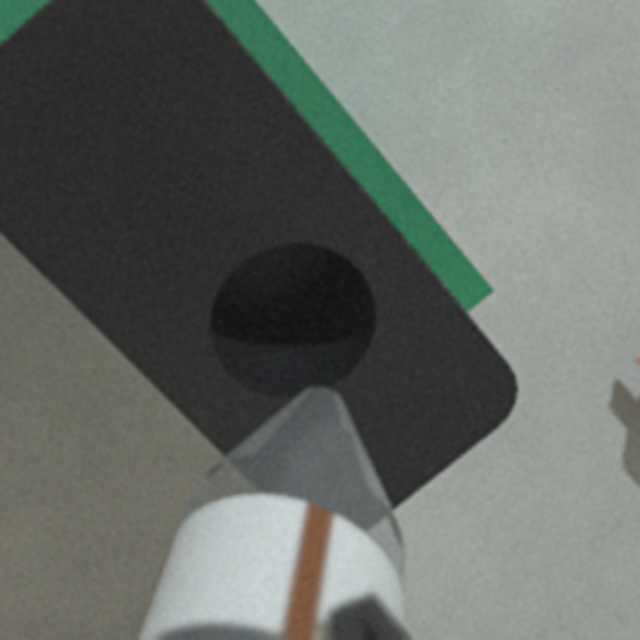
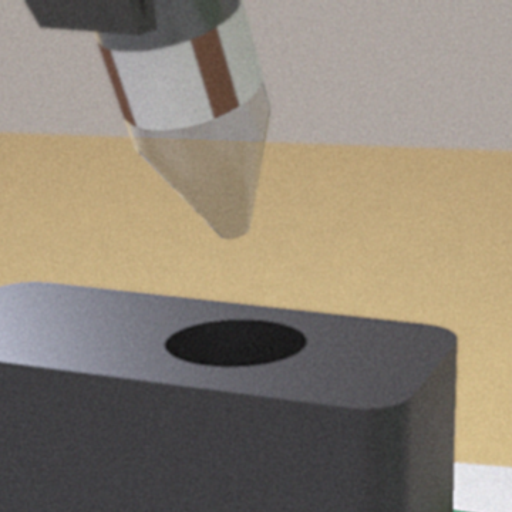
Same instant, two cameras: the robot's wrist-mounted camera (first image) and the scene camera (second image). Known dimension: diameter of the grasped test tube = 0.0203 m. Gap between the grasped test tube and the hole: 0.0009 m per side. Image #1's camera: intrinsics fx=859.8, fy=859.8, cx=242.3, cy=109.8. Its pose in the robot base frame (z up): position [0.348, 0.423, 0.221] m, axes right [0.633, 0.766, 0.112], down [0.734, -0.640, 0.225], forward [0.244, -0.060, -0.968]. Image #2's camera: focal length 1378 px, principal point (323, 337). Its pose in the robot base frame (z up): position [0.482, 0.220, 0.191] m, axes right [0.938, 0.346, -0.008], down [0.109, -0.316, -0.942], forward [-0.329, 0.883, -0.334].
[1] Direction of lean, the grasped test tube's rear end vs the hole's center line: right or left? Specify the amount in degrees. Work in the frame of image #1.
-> 21° left

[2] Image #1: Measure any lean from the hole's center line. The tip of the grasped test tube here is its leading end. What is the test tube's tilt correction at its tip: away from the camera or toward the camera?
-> The tip needs 2° away from the camera.

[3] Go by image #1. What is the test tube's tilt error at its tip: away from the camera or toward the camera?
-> The tip is off by 2° toward the camera.

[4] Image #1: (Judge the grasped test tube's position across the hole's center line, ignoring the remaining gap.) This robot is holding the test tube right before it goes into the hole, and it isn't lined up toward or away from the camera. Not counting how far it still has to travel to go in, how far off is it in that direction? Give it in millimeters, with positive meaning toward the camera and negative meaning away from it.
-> -0.8 mm

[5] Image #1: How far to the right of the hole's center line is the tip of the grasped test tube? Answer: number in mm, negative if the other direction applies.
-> -0.3

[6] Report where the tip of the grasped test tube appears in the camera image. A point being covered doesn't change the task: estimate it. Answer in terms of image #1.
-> (321, 405)

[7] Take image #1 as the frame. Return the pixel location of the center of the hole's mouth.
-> (293, 322)

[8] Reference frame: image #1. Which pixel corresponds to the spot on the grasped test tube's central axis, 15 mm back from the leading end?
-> (298, 512)

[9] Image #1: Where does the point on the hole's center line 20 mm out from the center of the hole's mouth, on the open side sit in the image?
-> (325, 408)

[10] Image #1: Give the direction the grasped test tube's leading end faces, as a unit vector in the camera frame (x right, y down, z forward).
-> [0.22, -0.36, 0.91]

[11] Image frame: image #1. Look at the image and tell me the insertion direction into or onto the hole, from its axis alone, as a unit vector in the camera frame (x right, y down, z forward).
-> [-0.11, -0.22, 0.97]

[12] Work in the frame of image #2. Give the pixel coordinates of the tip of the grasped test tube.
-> (234, 229)

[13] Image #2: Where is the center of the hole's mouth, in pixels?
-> (236, 342)

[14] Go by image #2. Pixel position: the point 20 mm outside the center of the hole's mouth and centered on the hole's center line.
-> (232, 216)

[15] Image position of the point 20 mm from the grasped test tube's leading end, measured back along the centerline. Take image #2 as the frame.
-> (198, 112)

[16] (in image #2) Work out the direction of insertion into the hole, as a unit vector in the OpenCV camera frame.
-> [0.01, 0.94, 0.33]

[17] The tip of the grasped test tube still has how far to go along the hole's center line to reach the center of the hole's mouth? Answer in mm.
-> 18.1 mm

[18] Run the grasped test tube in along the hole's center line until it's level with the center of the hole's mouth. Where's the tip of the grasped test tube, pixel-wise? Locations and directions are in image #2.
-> (238, 343)

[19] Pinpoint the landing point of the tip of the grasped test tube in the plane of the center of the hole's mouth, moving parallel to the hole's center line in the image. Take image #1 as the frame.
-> (293, 328)
